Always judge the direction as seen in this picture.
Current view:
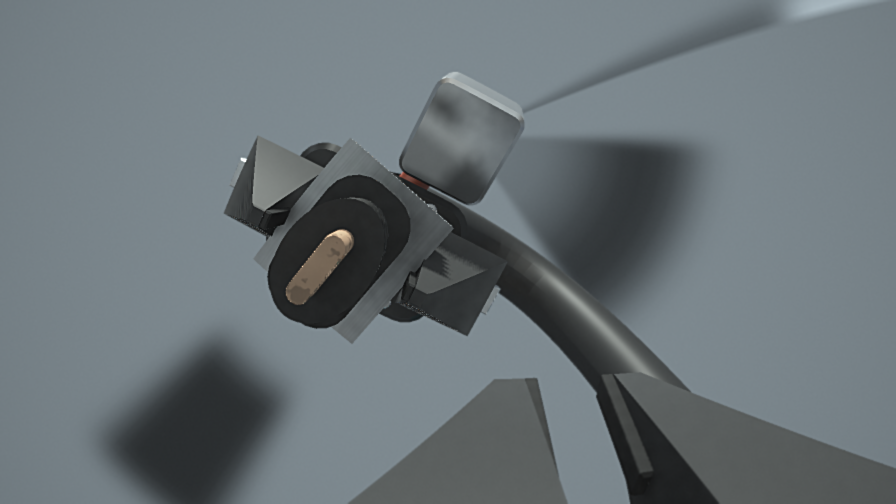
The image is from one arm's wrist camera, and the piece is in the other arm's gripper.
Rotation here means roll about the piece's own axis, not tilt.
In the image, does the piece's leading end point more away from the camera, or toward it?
toward

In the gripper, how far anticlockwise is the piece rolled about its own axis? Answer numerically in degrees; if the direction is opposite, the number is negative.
-14
